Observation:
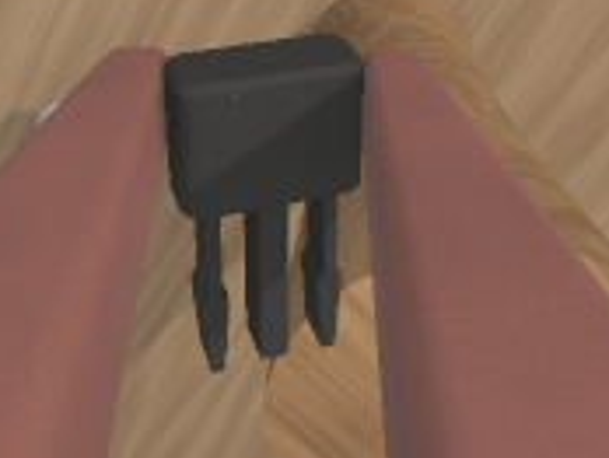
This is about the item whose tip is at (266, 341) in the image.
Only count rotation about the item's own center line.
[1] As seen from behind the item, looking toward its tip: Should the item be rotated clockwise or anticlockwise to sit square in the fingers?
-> clockwise
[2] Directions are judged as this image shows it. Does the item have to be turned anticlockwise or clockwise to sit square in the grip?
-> clockwise
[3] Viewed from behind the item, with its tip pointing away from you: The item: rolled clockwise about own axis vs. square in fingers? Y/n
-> no
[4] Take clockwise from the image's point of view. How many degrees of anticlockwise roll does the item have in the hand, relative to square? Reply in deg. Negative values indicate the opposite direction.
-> 19
